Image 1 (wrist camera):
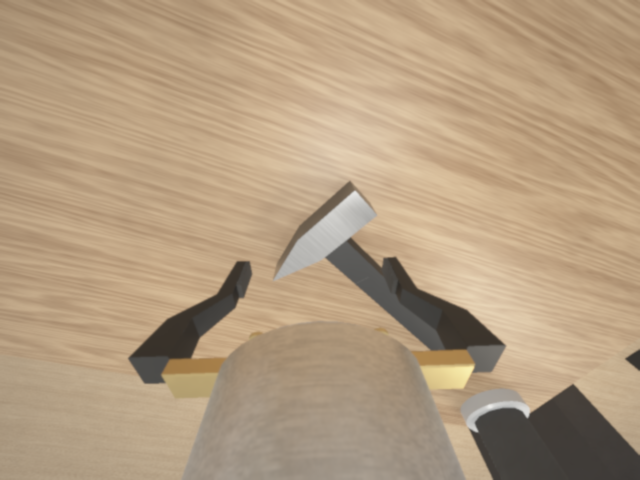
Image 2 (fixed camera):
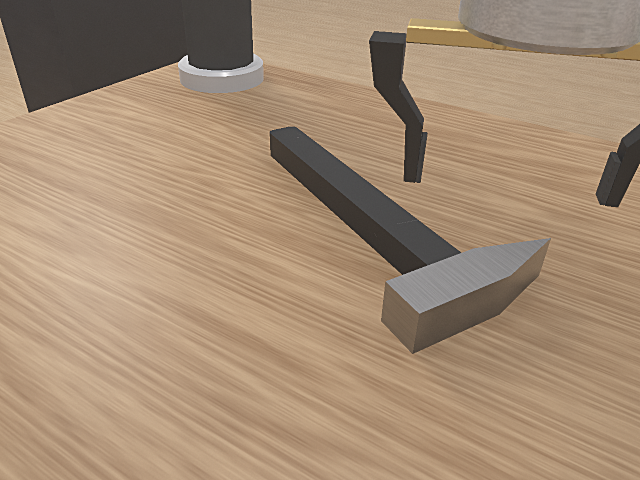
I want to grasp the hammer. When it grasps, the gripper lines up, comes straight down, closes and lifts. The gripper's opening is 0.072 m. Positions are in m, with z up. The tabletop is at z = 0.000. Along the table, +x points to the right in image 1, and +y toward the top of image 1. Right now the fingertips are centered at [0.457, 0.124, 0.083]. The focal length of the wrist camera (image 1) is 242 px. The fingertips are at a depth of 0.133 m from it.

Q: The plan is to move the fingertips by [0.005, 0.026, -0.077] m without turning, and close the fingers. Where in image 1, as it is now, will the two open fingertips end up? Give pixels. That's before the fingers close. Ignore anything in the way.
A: [275, 180] and [368, 178]

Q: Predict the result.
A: A finger catches its edge, and pushes it aside.

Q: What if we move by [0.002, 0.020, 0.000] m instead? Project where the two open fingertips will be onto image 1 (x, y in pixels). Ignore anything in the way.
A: [250, 236] and [391, 232]

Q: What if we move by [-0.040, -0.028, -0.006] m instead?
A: [195, 298] and [311, 295]

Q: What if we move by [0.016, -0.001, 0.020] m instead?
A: [275, 294] and [424, 289]

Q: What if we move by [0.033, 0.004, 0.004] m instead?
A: [310, 264] and [446, 261]

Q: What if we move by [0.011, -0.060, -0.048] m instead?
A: [286, 291] and [371, 288]

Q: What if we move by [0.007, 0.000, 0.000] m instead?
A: [263, 267] and [394, 263]

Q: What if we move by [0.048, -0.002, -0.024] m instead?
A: [335, 246] and [446, 243]

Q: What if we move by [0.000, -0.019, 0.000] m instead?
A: [256, 293] and [378, 289]
